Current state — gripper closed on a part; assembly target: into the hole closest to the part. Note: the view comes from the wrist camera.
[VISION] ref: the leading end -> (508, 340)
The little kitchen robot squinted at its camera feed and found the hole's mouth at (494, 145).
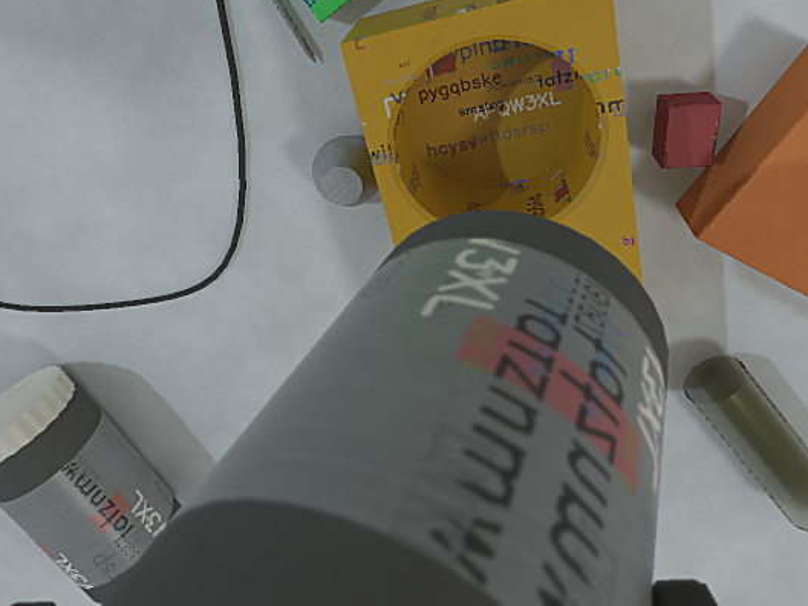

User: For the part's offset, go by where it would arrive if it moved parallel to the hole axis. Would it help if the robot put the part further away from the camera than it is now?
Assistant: No
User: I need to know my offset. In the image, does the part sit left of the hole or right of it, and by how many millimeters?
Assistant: Left of it, 1 mm
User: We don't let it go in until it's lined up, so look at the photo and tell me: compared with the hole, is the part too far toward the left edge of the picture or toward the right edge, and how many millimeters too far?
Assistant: Toward the left edge, 1 mm
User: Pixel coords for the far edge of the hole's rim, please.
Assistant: (502, 236)
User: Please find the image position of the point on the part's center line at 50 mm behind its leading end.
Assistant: (435, 514)
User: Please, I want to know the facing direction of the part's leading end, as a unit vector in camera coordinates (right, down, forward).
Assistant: [0.42, -0.43, 0.80]
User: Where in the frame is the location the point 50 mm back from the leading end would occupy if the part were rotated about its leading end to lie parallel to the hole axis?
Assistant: (524, 532)
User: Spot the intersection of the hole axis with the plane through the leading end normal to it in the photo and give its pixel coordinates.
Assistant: (509, 299)
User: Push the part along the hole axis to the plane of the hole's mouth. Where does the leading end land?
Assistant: (494, 174)
